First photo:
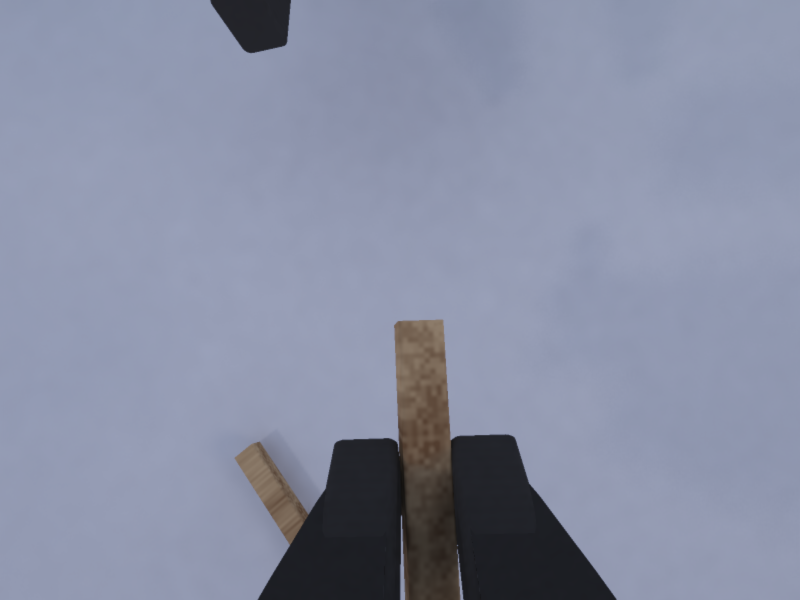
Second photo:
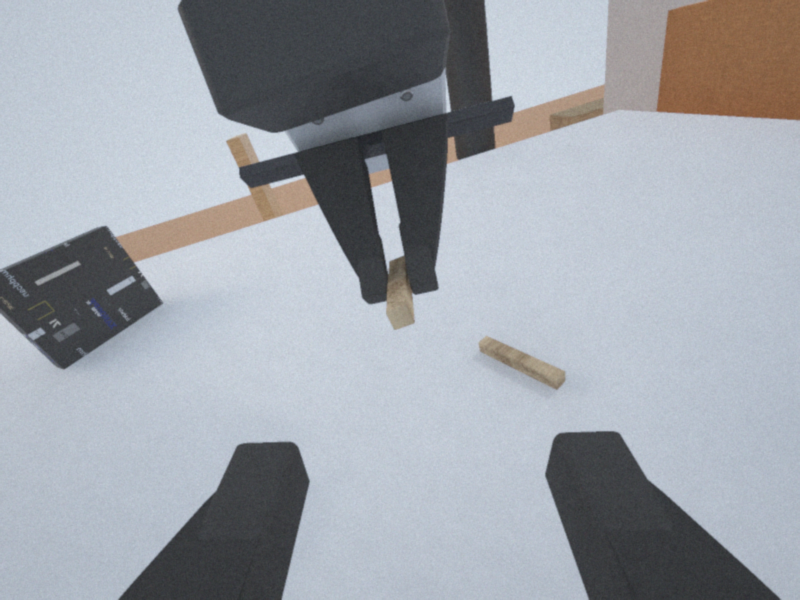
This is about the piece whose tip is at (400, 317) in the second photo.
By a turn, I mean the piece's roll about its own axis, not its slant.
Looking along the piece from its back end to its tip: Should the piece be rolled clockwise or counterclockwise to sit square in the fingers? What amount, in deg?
9 degrees counterclockwise

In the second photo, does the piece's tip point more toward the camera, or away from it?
Toward

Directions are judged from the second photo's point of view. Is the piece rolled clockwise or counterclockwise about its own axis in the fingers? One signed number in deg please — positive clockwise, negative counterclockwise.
-9
